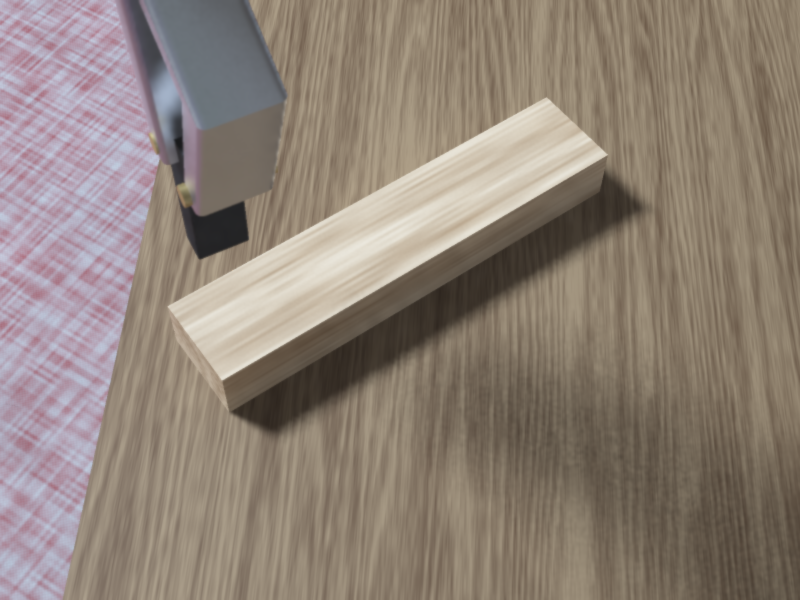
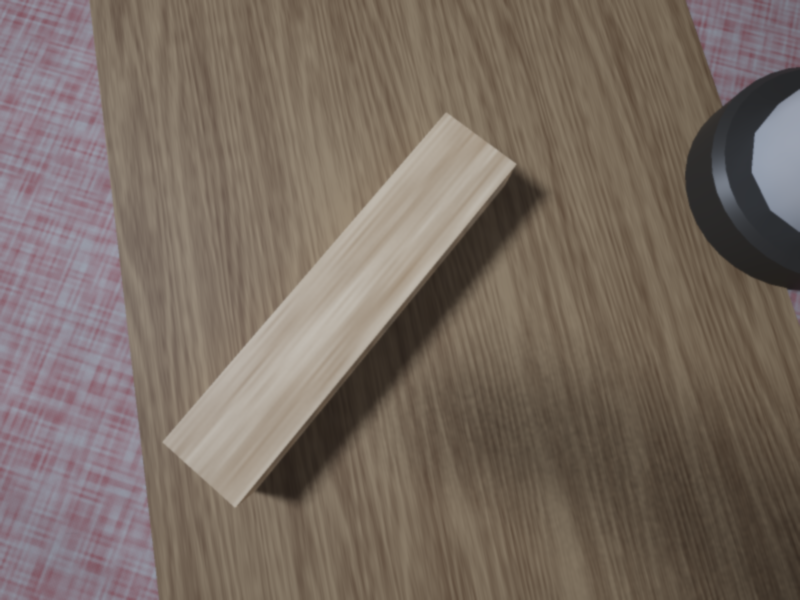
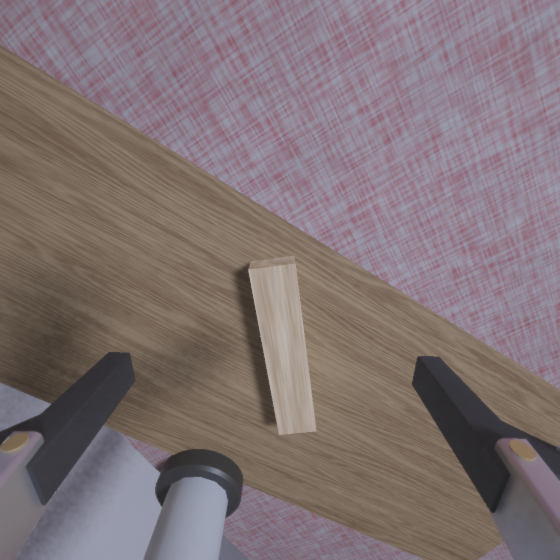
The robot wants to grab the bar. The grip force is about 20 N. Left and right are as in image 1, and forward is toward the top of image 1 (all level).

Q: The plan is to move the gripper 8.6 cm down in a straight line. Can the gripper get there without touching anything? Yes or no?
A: Yes
